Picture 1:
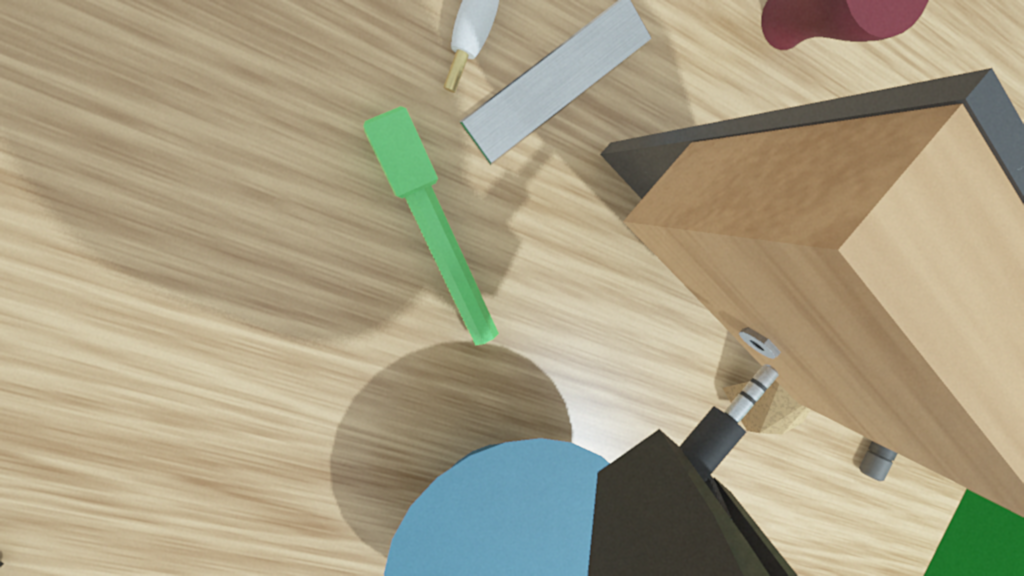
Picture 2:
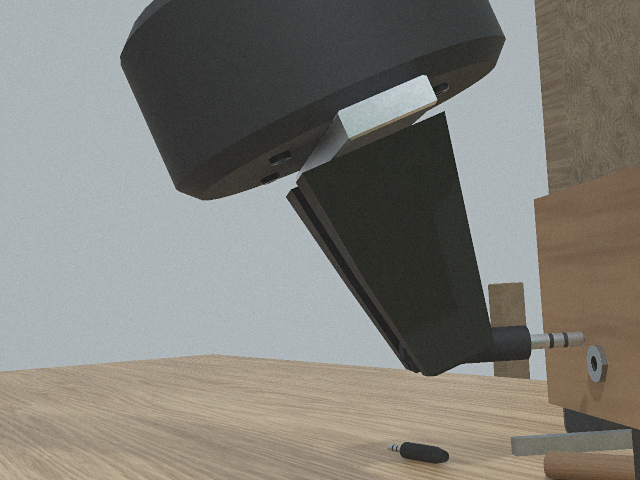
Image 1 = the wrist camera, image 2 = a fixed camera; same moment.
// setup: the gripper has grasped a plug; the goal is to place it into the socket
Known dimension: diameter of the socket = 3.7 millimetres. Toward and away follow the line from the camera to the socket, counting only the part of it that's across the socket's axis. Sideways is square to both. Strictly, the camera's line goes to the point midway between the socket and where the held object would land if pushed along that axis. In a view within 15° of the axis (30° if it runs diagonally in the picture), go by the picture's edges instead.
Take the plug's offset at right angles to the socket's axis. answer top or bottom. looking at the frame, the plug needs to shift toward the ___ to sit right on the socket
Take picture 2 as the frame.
bottom
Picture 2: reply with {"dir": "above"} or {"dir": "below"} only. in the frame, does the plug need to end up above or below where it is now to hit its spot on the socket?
{"dir": "below"}
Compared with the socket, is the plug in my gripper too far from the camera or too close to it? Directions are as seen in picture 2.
It's too close to the camera.
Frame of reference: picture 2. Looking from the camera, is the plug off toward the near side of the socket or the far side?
Near side
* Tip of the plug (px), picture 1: (772, 368)
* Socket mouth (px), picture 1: (756, 345)
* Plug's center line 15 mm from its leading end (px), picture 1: (726, 422)
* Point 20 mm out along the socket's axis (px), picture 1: (698, 414)
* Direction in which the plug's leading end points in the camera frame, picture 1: [0.66, -0.75, 0.03]
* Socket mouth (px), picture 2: (594, 363)
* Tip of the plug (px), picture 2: (582, 338)
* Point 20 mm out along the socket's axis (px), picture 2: (513, 369)
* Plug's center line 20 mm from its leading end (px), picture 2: (501, 343)
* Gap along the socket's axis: 2.9 mm
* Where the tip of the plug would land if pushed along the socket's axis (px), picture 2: (594, 337)
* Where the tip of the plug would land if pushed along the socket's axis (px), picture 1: (781, 357)
